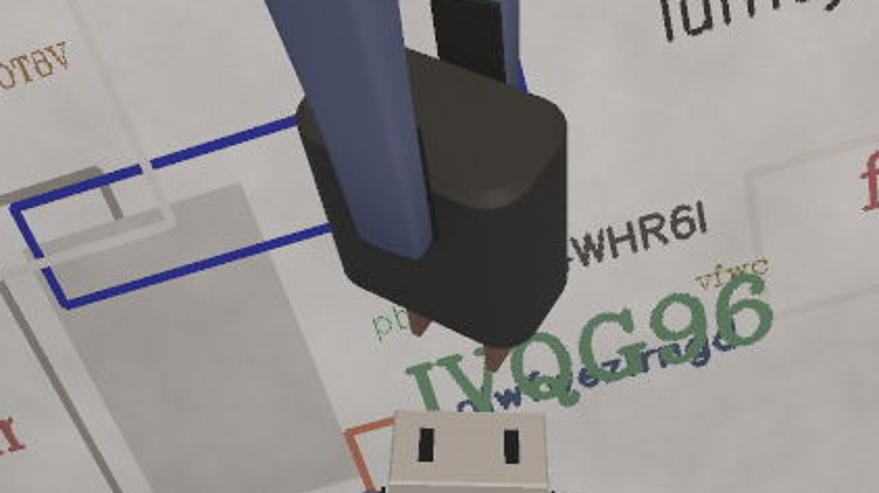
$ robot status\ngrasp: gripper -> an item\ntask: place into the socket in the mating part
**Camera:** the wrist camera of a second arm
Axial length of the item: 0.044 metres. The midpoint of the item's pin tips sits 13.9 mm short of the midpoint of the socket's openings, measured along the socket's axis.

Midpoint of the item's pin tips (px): (464, 338)

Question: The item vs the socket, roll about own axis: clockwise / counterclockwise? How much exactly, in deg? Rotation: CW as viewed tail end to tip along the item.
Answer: Clockwise, 31°

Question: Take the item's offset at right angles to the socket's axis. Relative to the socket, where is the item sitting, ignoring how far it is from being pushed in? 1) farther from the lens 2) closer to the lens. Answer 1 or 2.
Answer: 1

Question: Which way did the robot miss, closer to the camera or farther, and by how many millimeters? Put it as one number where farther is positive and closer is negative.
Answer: +8.3 mm
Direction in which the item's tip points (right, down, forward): [0.10, 0.46, 0.88]

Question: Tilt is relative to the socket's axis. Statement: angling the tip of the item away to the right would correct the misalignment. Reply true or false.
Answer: false

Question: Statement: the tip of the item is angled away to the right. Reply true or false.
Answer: true

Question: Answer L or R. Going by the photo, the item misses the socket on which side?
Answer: L

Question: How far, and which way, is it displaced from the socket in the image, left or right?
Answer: 1.0 mm left
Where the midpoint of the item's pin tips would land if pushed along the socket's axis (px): (463, 406)

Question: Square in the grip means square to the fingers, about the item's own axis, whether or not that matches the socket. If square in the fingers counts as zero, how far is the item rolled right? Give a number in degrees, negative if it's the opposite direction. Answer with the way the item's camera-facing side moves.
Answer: -5
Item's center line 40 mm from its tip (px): (431, 140)
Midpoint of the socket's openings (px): (469, 445)
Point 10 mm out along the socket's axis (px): (470, 397)

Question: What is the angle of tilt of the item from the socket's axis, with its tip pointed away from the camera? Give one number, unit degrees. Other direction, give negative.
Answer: 17

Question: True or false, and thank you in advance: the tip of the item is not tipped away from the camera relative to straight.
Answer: False
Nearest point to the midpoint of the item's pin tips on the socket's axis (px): (470, 376)
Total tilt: 18°
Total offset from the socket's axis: 8.3 mm
